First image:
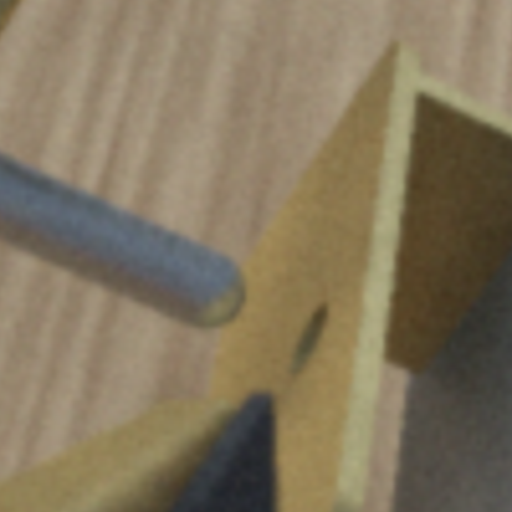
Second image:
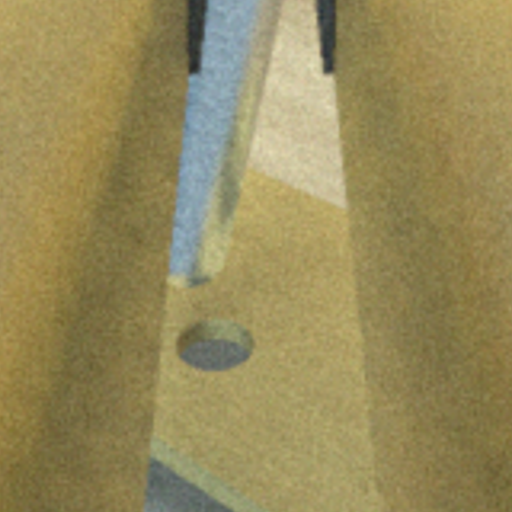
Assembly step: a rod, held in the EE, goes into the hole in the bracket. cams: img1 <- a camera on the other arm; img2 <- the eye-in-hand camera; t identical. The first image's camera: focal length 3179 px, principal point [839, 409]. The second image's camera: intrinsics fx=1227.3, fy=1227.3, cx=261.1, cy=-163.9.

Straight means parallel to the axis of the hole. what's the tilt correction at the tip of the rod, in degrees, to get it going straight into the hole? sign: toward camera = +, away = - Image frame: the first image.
-12°
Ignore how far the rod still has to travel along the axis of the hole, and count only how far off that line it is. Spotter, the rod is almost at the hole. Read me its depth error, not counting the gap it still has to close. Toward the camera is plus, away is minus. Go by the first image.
+3.2 mm
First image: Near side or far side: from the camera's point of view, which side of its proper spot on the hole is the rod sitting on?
Near side
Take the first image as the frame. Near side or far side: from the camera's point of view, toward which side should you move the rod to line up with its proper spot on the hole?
Far side
